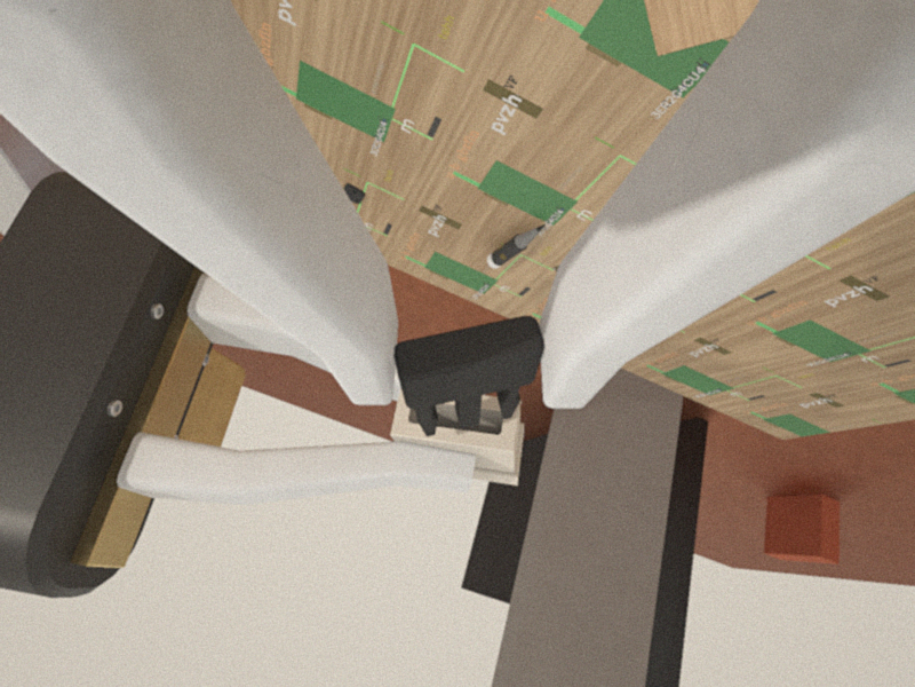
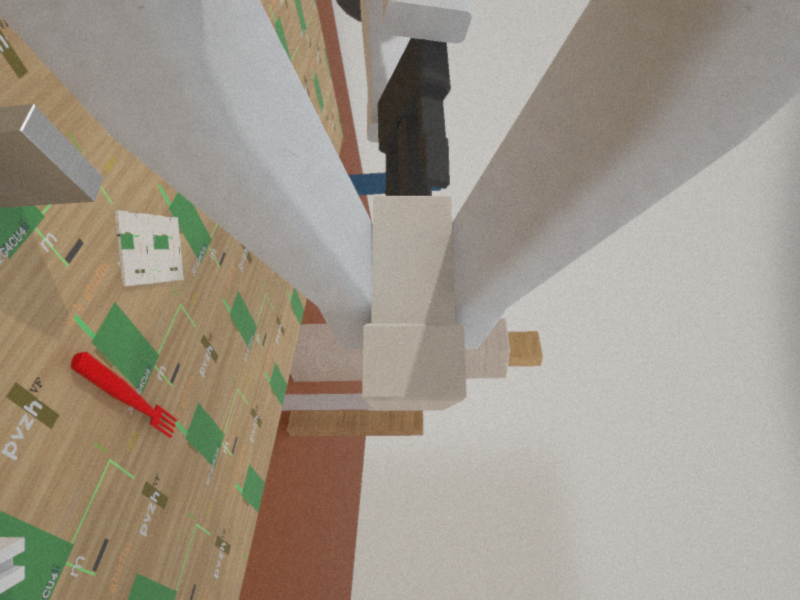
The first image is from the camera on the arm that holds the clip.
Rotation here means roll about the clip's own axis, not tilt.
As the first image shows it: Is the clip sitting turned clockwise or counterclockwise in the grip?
counterclockwise
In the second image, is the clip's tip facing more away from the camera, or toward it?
toward
